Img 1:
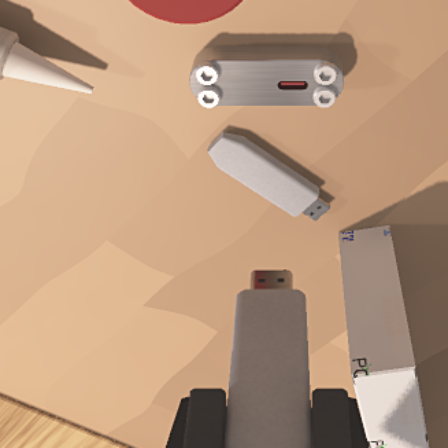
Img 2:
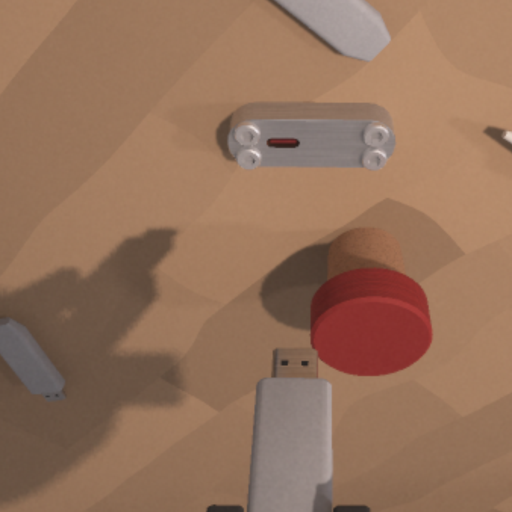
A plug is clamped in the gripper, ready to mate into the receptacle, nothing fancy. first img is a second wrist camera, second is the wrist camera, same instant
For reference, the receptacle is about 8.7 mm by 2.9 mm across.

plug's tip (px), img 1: [271, 273]
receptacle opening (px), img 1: [292, 85]
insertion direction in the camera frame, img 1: [0.00, -0.53, 0.85]
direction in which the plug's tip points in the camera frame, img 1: [-0.01, -0.45, 0.89]
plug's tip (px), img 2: [295, 351]
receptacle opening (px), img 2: [283, 143]
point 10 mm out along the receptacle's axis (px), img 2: [281, 166]
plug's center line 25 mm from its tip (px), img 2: [290, 486]
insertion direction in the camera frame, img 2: [0.01, -0.64, 0.77]
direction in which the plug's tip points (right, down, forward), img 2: [0.01, -0.71, 0.70]
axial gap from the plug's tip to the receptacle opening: 69.2 mm
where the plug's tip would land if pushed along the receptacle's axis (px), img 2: [301, 137]
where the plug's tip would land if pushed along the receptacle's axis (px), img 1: [275, 90]
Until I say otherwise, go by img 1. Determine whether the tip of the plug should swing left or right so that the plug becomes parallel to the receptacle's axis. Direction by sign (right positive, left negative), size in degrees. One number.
0
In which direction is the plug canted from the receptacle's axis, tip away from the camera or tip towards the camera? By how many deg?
away, 5°
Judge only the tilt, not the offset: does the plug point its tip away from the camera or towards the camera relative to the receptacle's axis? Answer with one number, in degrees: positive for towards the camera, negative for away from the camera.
-5
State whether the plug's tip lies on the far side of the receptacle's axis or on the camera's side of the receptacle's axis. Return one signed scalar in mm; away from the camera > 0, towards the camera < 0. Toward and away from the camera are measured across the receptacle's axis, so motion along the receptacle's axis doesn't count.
1.8
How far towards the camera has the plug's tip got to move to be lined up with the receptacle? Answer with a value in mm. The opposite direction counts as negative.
1.8
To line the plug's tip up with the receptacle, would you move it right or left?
right
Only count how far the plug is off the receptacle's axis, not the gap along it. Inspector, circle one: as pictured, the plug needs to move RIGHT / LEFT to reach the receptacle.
Right
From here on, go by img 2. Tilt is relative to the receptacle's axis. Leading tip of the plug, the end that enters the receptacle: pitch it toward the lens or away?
Away
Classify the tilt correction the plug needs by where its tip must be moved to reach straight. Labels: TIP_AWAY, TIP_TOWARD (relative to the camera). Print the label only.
TIP_AWAY
